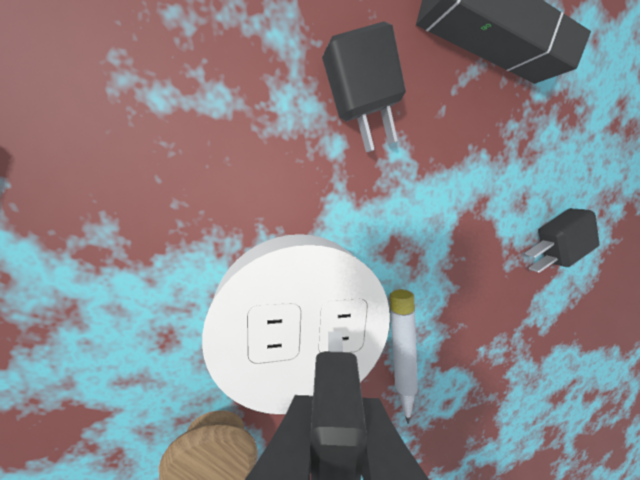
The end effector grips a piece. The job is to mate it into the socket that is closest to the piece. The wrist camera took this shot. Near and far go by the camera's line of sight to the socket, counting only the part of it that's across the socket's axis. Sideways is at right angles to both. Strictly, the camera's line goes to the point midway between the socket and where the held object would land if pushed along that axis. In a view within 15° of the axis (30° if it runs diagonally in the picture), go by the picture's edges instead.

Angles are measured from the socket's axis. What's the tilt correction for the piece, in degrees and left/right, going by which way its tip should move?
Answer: 17.9° left

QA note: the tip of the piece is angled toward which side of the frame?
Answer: Right

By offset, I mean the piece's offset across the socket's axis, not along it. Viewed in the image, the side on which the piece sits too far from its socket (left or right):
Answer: Left

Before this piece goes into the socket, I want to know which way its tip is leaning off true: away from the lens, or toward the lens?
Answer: Toward the lens
